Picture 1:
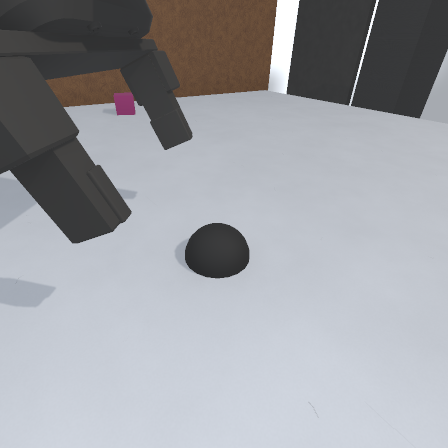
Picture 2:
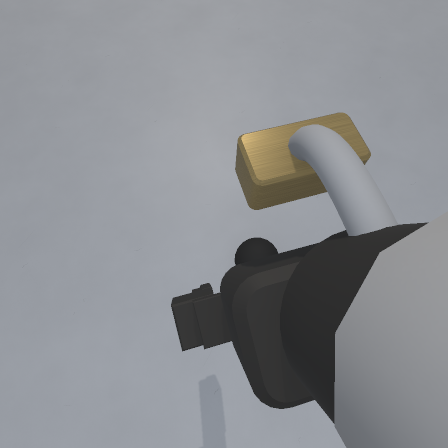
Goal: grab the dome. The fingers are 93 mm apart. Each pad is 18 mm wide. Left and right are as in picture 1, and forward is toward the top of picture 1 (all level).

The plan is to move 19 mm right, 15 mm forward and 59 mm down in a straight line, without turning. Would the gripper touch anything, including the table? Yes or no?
Yes
